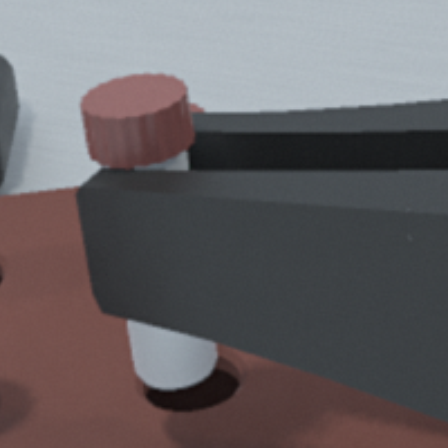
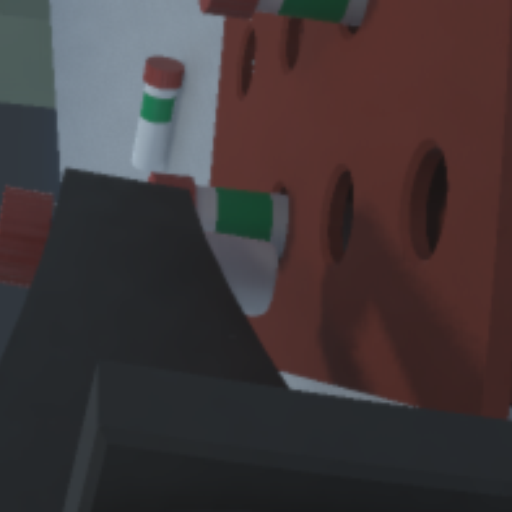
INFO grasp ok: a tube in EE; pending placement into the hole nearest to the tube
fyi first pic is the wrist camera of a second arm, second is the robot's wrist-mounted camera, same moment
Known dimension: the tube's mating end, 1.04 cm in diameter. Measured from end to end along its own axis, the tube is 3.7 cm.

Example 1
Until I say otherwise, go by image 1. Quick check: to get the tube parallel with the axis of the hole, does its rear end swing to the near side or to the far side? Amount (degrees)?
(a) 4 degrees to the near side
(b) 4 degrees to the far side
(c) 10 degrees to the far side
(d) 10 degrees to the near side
a

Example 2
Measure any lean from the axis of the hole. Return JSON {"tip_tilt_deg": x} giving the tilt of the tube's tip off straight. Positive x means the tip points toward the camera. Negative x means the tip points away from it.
{"tip_tilt_deg": 4}

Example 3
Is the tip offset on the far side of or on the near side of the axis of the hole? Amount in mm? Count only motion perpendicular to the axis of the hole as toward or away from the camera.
9.6 mm to the near side

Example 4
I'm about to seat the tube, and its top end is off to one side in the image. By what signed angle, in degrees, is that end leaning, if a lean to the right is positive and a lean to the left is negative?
-2°

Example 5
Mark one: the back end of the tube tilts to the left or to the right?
left
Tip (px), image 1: x=177, y=367
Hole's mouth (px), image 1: x=191, y=377
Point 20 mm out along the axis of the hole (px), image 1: x=175, y=247
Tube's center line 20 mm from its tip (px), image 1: x=154, y=225
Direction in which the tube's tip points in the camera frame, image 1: [0.12, 0.94, 0.31]
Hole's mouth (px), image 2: x=336, y=216
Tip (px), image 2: x=268, y=279
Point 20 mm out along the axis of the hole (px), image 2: x=195, y=201
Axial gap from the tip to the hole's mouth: 8.5 mm
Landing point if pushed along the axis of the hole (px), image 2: x=327, y=285
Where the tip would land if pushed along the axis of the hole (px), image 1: x=184, y=423
